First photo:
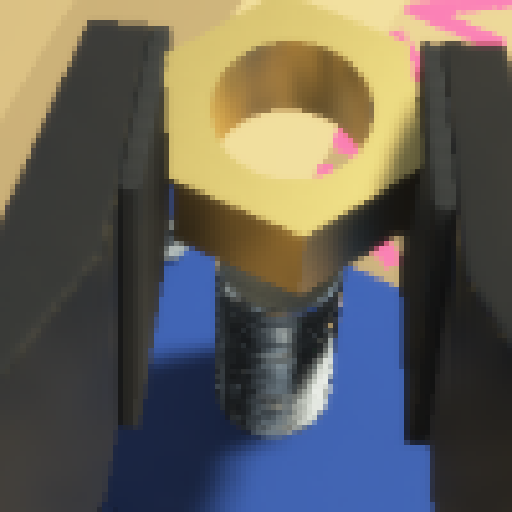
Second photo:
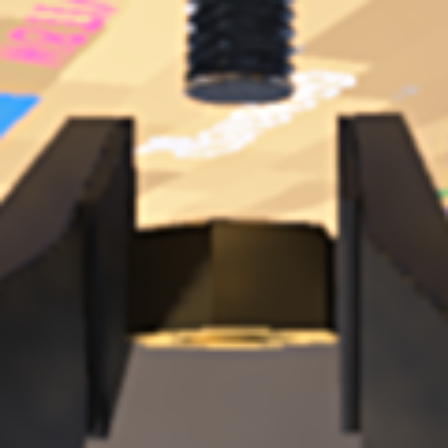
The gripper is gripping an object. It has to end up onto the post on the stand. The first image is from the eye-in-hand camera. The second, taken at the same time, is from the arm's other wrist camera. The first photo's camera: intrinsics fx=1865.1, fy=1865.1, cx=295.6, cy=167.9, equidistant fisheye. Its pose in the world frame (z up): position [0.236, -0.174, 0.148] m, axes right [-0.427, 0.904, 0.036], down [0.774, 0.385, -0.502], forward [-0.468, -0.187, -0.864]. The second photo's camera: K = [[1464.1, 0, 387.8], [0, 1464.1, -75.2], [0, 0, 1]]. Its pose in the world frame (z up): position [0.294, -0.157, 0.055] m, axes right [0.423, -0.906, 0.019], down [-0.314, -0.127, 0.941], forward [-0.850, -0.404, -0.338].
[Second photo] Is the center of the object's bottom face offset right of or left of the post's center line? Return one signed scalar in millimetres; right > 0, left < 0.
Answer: -0.2
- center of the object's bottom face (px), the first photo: (288, 175)
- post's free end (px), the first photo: (280, 255)
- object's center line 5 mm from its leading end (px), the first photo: (290, 137)
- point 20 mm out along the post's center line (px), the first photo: (289, 110)
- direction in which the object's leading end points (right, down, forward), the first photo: [-0.03, 0.50, 0.86]
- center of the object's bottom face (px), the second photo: (235, 232)
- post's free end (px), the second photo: (240, 95)
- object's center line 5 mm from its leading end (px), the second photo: (234, 294)
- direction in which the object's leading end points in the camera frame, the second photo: [-0.02, -0.94, 0.34]
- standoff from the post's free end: 11.6 mm
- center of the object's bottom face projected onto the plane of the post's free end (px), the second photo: (237, 95)
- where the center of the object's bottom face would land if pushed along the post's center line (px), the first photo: (283, 254)
